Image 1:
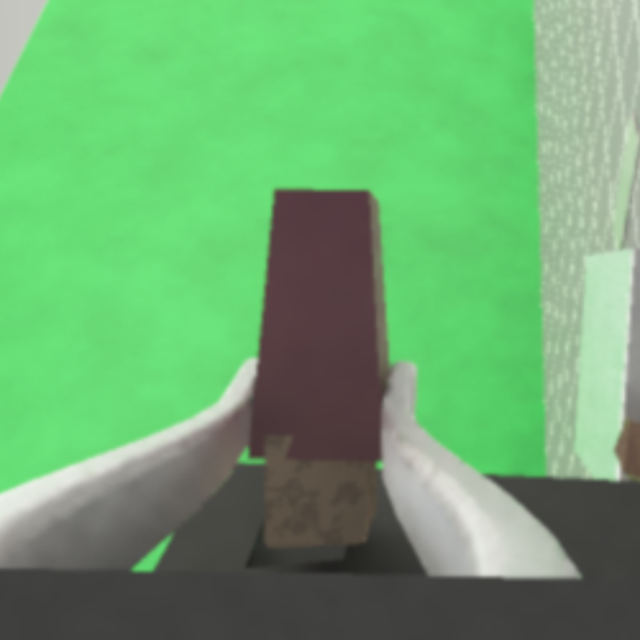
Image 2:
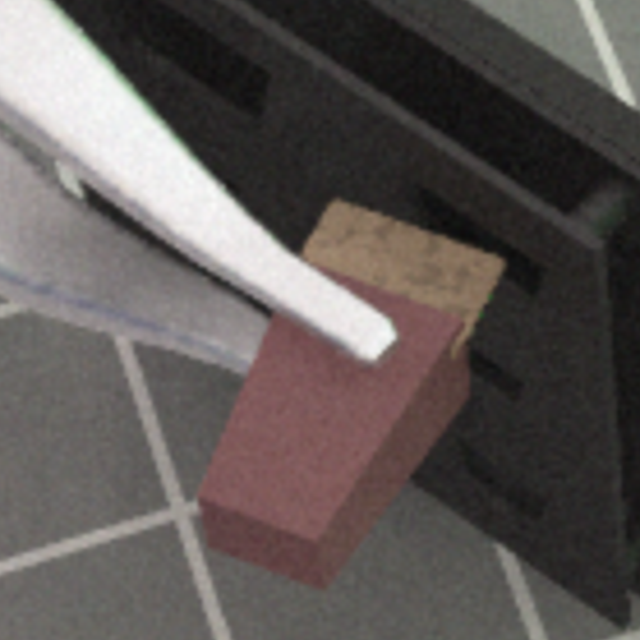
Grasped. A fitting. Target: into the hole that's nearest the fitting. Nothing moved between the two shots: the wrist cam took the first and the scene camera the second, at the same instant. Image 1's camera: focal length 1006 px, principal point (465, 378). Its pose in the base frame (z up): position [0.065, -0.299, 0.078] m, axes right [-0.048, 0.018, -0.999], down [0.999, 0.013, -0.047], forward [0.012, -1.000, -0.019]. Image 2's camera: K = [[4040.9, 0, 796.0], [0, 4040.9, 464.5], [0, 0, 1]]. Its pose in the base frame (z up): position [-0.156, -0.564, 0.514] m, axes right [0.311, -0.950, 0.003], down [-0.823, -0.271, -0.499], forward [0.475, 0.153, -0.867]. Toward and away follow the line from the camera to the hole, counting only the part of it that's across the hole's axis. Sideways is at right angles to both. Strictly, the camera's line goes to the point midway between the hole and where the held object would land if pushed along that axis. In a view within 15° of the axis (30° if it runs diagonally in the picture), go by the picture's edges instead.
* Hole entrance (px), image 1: (305, 526)
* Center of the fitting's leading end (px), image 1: (326, 527)
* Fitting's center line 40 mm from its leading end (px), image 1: (329, 231)
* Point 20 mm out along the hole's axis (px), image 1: (305, 396)
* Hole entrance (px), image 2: (474, 247)
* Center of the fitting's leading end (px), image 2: (424, 256)
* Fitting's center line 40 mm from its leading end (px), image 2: (279, 512)
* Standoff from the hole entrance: 0.003 m
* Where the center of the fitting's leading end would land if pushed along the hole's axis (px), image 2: (441, 239)
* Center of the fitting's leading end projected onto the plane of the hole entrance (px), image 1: (326, 548)

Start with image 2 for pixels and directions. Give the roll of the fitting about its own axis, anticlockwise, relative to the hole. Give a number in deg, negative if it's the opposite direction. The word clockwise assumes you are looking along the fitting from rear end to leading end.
0

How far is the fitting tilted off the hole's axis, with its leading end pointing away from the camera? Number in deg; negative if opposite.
8

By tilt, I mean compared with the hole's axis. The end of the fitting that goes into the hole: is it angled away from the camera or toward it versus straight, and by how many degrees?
Away from the camera, 8°

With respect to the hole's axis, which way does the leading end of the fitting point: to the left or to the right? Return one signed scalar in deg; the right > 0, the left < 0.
-13

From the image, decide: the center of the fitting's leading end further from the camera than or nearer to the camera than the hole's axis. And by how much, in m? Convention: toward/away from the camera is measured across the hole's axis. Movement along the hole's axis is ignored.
Further, 0.006 m

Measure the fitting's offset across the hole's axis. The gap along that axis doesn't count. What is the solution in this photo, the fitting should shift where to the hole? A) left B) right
B

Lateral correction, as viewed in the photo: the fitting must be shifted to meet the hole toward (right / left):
Right
